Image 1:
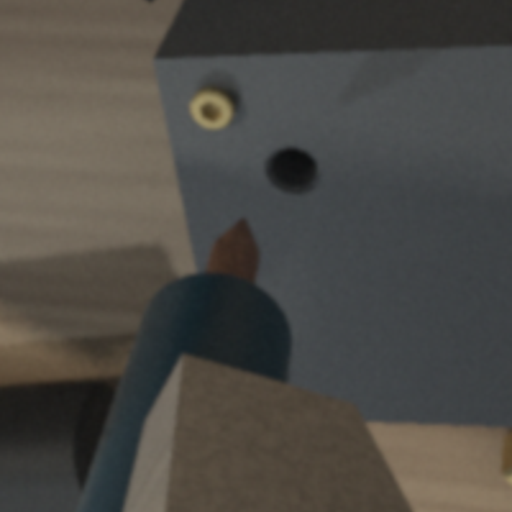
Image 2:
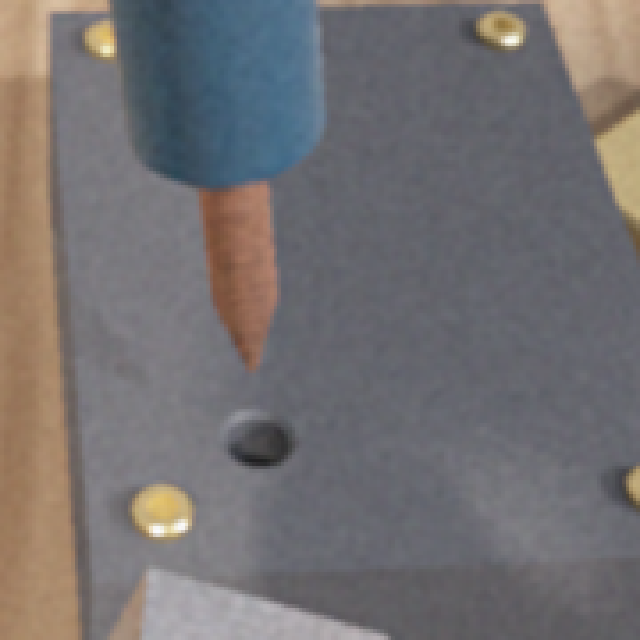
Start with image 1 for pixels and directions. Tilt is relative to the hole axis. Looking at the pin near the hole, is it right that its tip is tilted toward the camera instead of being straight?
No

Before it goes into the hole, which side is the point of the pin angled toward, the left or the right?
It's angled toward the left.

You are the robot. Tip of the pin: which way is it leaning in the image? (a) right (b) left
b

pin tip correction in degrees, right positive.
3

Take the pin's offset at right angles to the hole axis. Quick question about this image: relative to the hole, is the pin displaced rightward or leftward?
It's displaced leftward.
